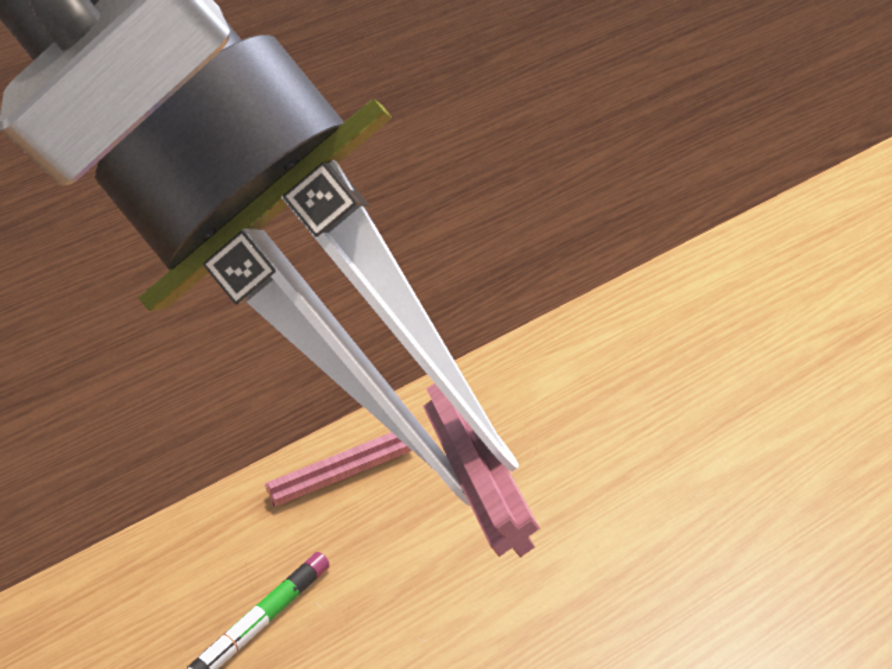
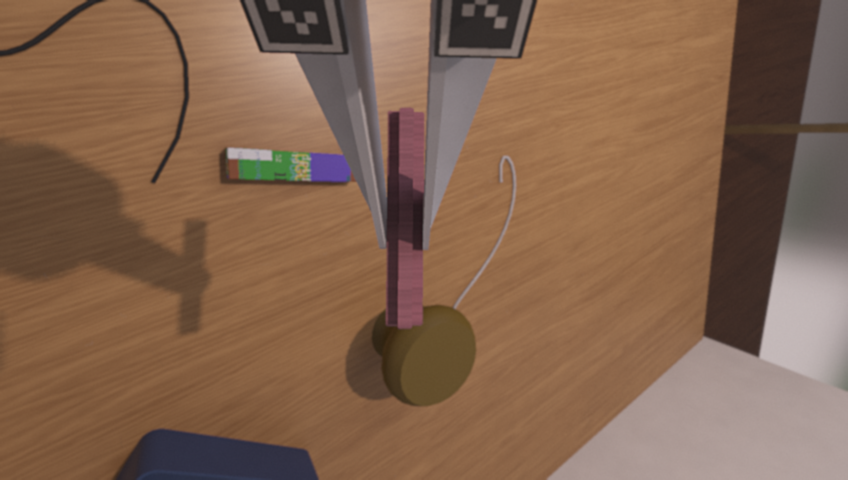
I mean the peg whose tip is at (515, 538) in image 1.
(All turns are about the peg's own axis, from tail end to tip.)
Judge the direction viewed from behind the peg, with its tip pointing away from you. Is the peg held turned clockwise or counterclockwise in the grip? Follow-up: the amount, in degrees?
5° counterclockwise
